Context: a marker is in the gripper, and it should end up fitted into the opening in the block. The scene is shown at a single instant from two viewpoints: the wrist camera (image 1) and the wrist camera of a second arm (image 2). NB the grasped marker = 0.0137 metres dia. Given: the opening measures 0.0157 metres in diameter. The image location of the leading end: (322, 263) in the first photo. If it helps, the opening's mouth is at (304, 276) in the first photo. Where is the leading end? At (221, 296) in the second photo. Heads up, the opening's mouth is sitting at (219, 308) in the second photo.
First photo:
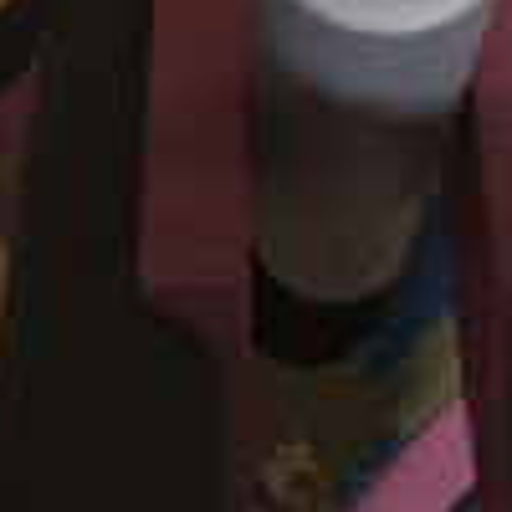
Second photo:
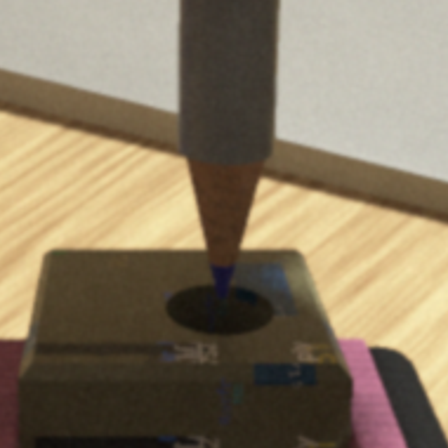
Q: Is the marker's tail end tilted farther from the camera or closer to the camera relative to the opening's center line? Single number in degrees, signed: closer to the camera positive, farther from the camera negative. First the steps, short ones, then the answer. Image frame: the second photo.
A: If it were straight, the marker would be seen about 64° from end-on
It's seen about 64° from end-on
Its tail end leans 64 - 64 = 0°
So: 0
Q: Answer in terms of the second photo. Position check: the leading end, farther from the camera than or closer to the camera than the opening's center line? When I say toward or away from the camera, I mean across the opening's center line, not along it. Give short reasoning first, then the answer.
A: Leading end at (221, 296), opening at (219, 308)
Gap along the axis ≈ 1.0 mm
Pushed straight in, it lands at (221, 302)
Its miss has a component of 5.9 px farther from the camera
Scale that way ≈ 3.21 px/mm
Offset = 5.9 / 3.21 = 1.8 mm
So: farther
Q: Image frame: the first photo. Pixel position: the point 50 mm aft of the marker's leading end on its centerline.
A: (344, 138)
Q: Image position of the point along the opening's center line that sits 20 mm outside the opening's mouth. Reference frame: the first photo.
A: (310, 234)
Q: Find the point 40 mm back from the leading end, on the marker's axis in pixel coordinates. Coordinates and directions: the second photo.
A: (228, 26)
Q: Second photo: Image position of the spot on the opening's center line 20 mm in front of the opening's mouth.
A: (222, 177)
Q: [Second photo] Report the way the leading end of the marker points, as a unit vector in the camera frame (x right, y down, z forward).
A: [0.00, 0.97, 0.23]
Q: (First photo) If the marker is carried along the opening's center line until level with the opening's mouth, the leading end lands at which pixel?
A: (322, 265)
